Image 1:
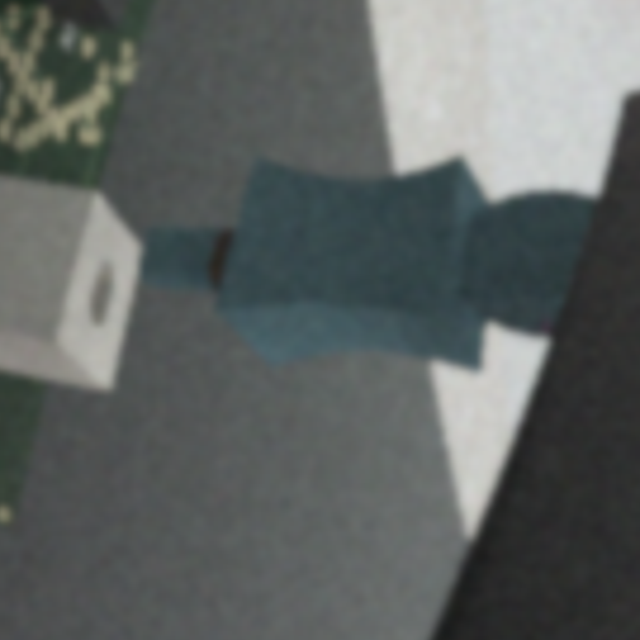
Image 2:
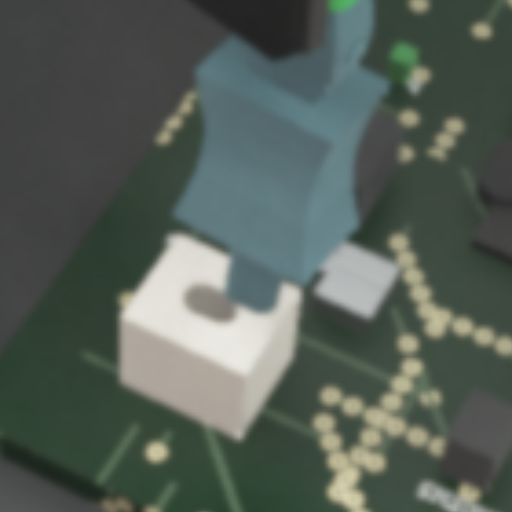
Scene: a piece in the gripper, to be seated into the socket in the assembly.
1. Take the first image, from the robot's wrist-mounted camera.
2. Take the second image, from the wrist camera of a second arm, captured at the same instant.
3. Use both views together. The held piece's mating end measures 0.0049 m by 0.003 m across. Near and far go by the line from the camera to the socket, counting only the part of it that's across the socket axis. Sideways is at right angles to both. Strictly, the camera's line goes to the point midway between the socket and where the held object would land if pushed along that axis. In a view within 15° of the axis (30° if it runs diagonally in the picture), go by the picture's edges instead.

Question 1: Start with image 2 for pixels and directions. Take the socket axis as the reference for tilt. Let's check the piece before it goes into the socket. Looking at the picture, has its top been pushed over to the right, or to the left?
Right
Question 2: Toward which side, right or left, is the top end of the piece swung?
right
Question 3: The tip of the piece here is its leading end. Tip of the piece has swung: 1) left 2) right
1
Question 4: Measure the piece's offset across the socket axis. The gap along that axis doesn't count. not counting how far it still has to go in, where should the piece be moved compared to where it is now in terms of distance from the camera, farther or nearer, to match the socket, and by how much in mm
farther, 1.3 mm
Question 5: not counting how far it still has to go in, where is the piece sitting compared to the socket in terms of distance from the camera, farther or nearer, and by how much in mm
nearer, 1.3 mm
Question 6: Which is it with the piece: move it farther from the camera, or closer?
Move it farther from the camera, 1.3 mm.
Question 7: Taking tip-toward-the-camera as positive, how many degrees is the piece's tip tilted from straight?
8.6 degrees
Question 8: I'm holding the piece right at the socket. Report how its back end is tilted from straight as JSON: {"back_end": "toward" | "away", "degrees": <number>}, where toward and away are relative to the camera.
{"back_end": "away", "degrees": 8.6}
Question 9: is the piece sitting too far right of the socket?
yes
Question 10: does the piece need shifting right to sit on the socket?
no
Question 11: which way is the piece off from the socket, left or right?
right
